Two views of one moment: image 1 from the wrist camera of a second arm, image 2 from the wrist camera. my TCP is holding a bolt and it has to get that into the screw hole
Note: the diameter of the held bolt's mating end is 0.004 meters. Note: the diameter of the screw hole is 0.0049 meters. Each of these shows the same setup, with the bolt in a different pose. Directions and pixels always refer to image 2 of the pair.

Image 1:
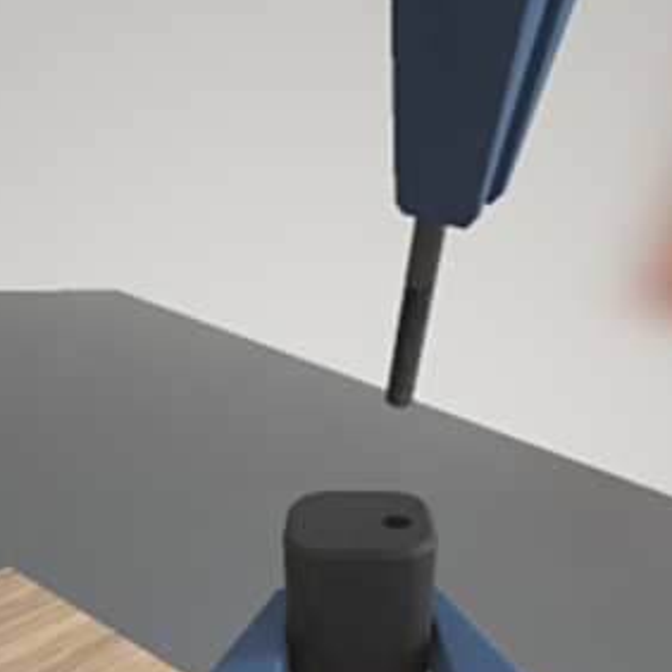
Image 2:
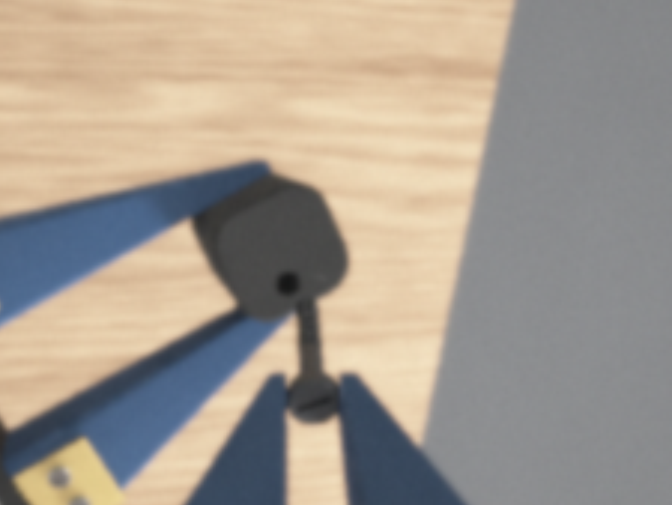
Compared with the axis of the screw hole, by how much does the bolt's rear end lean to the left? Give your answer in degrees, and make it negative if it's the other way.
12

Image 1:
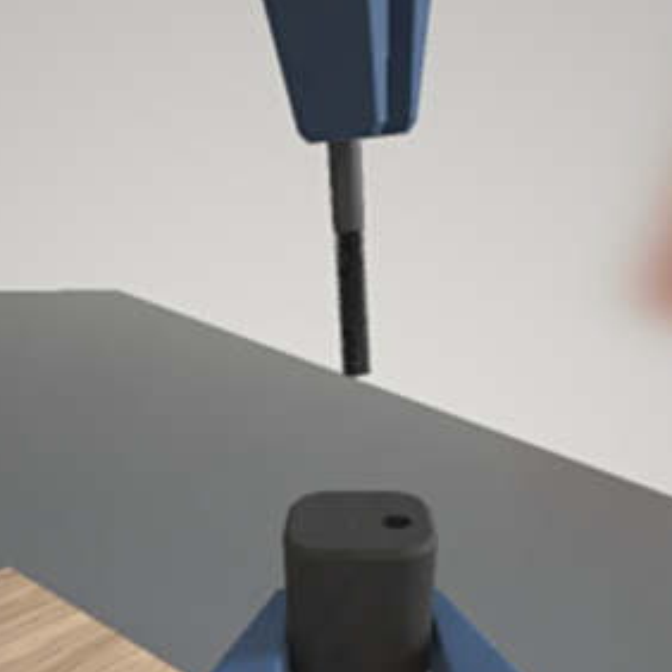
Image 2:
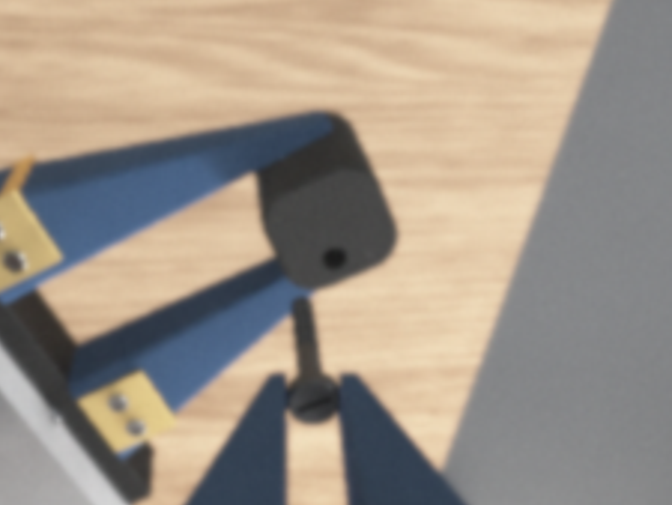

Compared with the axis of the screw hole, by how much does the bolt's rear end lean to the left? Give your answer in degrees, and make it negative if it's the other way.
2

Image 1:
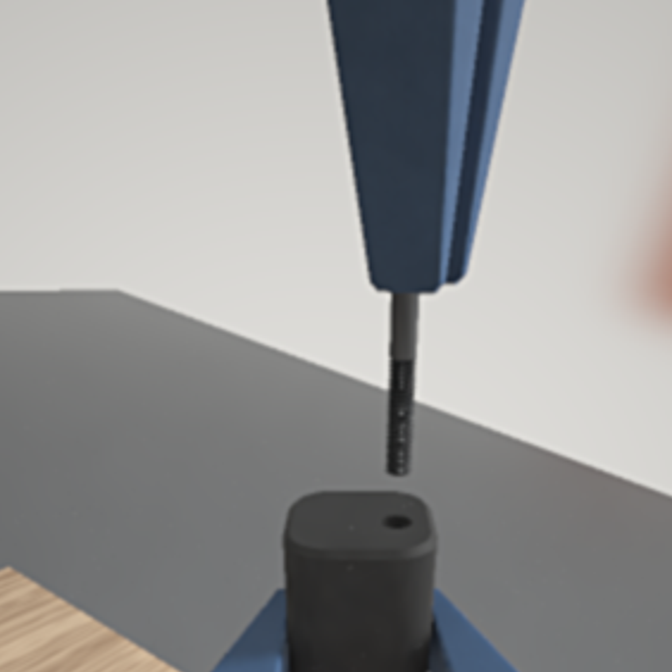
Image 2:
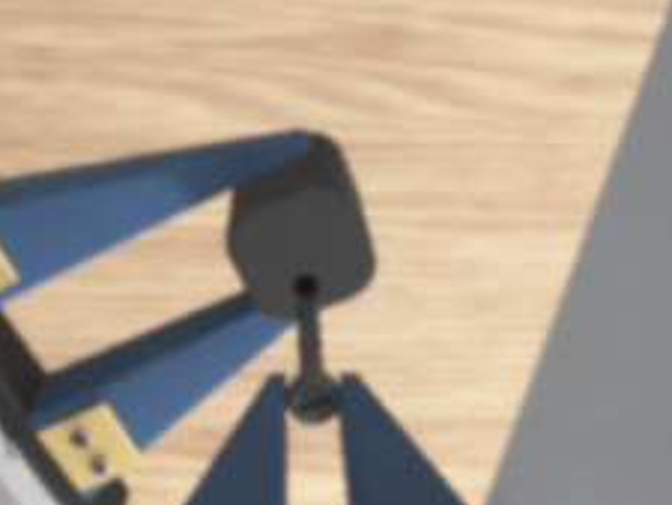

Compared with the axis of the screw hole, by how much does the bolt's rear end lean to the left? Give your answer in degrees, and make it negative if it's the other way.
0
